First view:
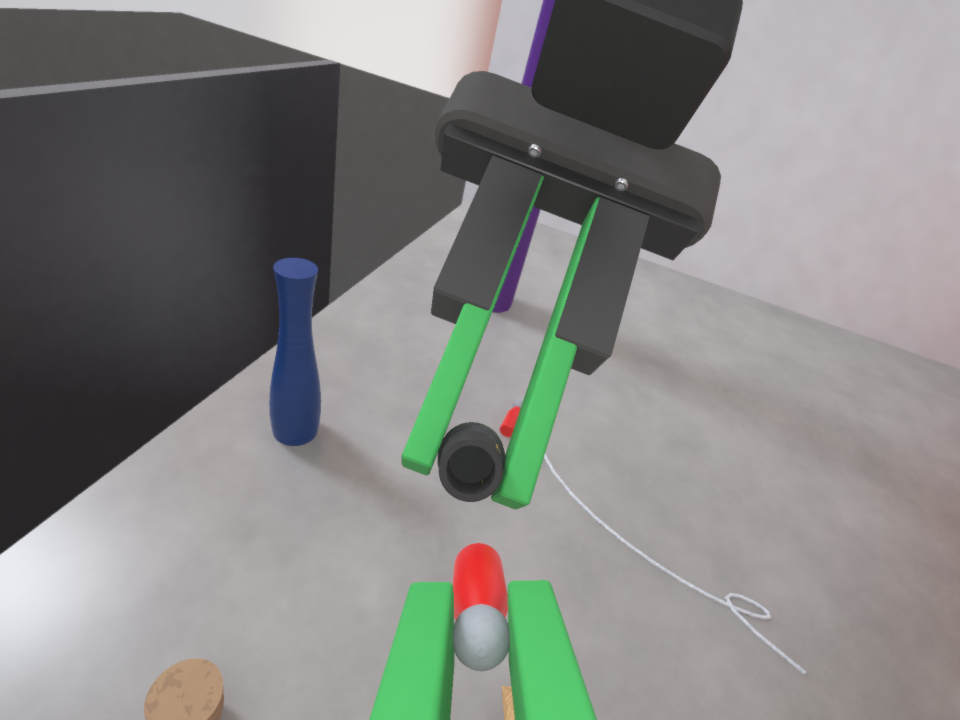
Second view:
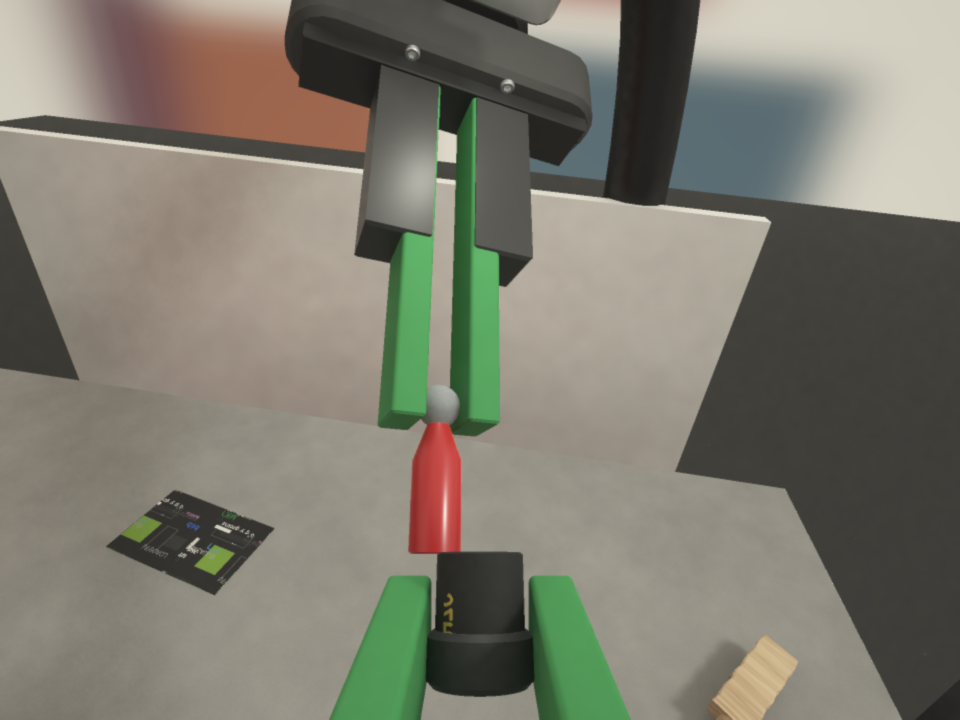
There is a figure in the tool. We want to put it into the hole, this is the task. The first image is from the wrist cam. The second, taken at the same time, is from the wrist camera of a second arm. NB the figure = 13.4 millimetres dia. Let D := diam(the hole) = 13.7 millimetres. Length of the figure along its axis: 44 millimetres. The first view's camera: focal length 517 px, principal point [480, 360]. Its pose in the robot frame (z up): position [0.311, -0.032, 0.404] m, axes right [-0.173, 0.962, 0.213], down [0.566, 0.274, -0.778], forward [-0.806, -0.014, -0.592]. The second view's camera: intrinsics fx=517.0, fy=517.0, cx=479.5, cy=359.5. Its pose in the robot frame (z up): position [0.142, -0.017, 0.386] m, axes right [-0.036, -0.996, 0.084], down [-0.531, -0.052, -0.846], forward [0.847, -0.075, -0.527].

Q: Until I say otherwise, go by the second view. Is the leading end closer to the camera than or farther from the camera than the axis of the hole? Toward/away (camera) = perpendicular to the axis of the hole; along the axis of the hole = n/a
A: farther
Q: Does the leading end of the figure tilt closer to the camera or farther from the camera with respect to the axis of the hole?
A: farther
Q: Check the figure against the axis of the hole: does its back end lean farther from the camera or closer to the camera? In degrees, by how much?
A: closer, 2 degrees
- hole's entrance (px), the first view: [470, 470]
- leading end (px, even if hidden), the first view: [478, 566]
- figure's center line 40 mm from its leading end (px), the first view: [481, 641]
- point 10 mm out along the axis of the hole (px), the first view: [470, 478]
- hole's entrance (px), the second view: [479, 552]
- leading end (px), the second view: [434, 553]
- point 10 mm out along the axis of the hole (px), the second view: [479, 503]
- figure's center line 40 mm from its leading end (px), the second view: [438, 400]
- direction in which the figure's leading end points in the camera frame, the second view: [0.00, 0.94, -0.34]
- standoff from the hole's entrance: 0.4 mm
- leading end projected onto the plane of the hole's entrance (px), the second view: [434, 555]
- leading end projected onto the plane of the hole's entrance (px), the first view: [478, 566]
